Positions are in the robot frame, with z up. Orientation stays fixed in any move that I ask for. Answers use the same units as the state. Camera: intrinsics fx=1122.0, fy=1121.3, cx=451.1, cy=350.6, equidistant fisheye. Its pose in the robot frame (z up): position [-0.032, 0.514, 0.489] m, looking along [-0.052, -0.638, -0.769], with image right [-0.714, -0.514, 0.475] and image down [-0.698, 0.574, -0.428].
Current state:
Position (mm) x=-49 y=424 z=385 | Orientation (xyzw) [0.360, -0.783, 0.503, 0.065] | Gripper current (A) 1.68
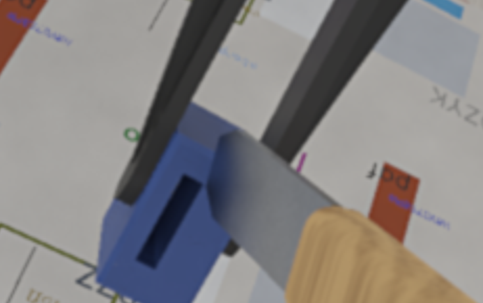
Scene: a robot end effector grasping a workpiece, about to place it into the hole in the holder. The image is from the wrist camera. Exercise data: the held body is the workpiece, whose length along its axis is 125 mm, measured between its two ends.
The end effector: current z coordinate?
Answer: 385
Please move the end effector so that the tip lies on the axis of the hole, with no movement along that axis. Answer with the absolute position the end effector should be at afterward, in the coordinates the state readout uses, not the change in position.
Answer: x=-51 y=434 z=373
